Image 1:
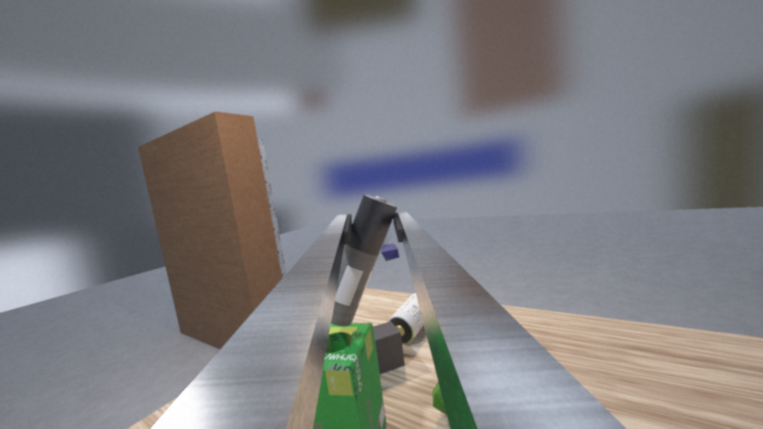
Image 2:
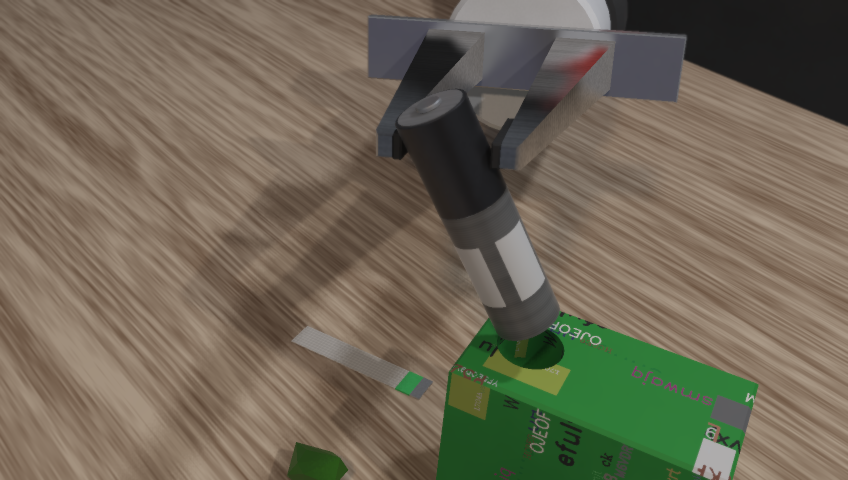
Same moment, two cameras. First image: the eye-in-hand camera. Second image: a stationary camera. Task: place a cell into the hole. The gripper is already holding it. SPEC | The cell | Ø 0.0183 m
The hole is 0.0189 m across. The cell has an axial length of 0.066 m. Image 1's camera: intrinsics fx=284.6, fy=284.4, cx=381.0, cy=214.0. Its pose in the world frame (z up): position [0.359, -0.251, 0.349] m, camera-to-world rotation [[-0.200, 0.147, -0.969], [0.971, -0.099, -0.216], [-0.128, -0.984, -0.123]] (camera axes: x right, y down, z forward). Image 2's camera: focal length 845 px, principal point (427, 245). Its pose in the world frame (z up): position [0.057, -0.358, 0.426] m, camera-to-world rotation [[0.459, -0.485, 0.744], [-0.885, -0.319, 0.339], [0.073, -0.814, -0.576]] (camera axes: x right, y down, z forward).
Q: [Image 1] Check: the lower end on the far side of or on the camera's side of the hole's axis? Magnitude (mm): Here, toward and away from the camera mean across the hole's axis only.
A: 2.8 mm to the far side

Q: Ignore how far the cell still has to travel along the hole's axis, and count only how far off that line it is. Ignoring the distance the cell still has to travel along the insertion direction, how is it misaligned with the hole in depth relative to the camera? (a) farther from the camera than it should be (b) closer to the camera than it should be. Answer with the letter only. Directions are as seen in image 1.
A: a

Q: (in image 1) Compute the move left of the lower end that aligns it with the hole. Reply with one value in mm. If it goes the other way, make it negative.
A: 2.6

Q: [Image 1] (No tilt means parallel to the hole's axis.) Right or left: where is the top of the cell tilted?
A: right

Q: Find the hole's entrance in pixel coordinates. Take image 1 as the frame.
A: (334, 341)

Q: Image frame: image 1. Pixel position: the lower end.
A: (335, 316)

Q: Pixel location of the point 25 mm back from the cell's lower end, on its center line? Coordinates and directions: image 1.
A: (352, 273)

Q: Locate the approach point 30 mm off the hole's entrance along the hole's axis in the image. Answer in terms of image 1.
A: (325, 286)

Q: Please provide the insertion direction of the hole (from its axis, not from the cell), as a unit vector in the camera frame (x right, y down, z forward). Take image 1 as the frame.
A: [0.13, 0.98, 0.12]

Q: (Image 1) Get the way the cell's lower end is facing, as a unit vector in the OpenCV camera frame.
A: [-0.36, 0.93, 0.08]

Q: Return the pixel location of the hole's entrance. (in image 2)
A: (530, 345)

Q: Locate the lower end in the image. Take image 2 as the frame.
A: (527, 318)

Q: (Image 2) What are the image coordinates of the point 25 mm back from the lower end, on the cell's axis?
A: (493, 244)

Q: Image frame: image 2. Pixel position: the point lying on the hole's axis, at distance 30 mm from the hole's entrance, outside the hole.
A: (547, 259)

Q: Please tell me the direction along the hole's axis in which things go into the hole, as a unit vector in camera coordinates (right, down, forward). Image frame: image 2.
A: [-0.07, 0.81, 0.58]

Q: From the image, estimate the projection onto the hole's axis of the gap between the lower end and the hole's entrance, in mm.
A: 11.9

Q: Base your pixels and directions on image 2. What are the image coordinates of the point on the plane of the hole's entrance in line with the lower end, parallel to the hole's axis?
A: (521, 351)

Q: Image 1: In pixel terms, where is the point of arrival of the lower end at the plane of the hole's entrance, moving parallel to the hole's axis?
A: (338, 337)
